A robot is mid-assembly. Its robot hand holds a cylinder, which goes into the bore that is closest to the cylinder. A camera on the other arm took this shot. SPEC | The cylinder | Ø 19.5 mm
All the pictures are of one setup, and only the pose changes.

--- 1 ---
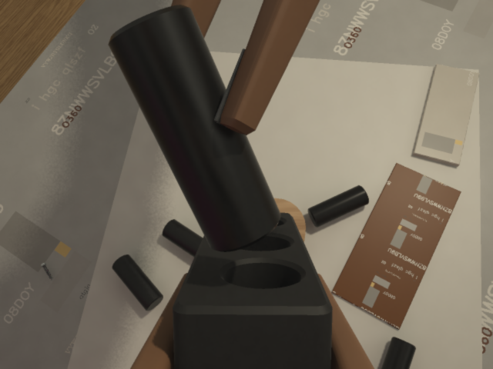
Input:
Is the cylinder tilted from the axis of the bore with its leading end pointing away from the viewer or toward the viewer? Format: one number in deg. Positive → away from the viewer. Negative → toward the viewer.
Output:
9

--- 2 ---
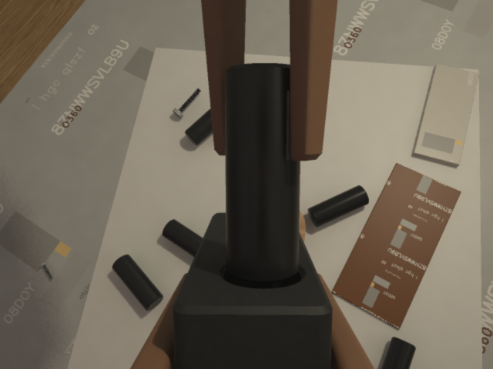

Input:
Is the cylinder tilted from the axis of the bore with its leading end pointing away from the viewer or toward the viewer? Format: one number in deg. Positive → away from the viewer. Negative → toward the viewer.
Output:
0

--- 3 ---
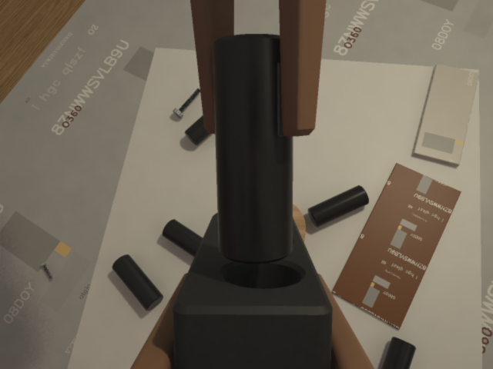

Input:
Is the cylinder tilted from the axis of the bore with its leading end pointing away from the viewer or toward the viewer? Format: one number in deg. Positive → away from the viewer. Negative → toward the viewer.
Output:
2

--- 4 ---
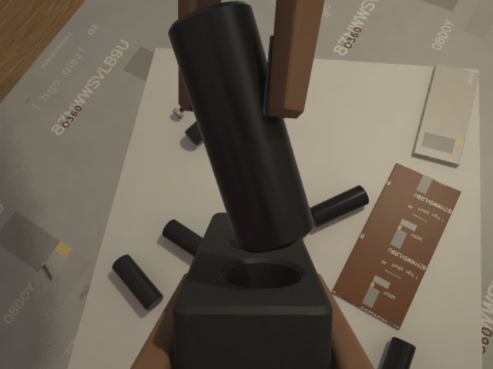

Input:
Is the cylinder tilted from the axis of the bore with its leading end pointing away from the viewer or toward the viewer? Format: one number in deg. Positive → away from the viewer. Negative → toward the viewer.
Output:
3

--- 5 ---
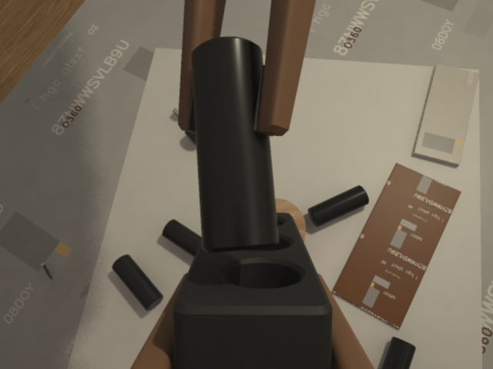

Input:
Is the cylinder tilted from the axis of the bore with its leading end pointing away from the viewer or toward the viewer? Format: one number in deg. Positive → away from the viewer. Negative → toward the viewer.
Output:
-17

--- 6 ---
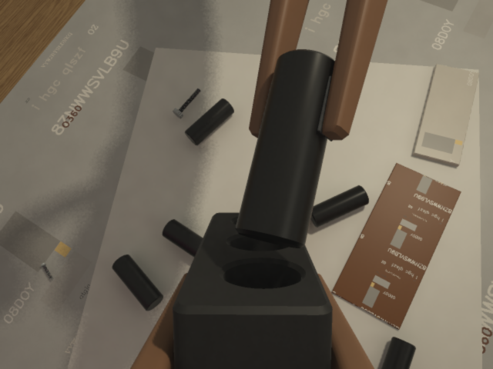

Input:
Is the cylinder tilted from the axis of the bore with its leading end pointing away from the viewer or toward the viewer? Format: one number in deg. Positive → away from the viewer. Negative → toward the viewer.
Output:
-20
